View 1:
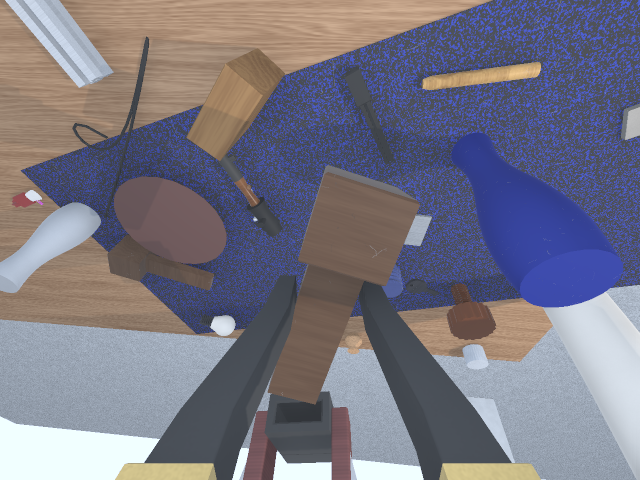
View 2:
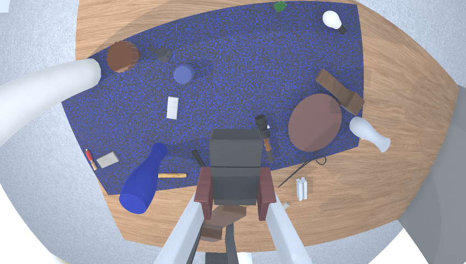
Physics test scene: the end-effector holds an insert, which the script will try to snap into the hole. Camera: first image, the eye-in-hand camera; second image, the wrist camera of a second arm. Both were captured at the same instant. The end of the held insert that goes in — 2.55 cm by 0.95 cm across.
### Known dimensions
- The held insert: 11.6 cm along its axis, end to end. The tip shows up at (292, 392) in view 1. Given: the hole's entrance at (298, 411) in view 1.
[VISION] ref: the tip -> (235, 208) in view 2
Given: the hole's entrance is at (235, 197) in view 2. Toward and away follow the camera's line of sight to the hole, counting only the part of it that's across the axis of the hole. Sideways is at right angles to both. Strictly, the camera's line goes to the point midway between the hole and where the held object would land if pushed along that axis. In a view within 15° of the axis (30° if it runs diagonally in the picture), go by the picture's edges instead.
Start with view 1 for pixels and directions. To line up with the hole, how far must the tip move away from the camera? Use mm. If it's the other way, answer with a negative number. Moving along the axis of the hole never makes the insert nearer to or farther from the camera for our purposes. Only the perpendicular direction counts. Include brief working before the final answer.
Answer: View 1: tip at (292, 392), hole at (298, 411)
View 2: tip at (235, 208), hole at (235, 197)
Let g be the gap along the axis, d the offset away from view 1's camera, and s the offset to the right in view 1
s ≈ 1.1 mm
In view 1 it looks 9.0 mm out along the axis: 0.38 g + 0.92 d - 0.01 s = 9.0
In view 2 it looks 11.3 mm out along the axis: 0.69 g - 0.62 d - 0.36 s = 11.3
Solving: g = 18.8 mm, d = 2.0 mm
So: -2.0

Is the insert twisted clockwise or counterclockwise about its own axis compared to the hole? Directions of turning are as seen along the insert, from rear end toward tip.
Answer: Clockwise

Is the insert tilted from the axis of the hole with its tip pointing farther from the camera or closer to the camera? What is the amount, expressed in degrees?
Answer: Closer, 6°

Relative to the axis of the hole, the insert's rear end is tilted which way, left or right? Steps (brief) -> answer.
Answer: Tip at (292, 392)
50 mm back along its center line: (319, 314)
If it were straight, that would be at (269, 341)
The difference has a component of 59.3 px right
At about 2.29 px/mm, that's 59.3 / 2.29 = 25.9 mm
Its rear end leans asin(25.9 / 50) = 31° that way, so its tip points left
So: Right

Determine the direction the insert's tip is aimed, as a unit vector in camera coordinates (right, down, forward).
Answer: [-0.30, 0.91, 0.29]

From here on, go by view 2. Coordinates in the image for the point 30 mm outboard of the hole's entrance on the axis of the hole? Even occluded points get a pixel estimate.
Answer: (234, 217)

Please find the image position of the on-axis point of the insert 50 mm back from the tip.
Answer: (217, 220)

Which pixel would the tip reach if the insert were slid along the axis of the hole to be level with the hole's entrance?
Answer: (235, 195)

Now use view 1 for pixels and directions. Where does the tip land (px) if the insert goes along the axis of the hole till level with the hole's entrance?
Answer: (298, 406)

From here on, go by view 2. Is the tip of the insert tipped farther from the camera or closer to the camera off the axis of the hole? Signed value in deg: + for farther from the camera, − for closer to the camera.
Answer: -22
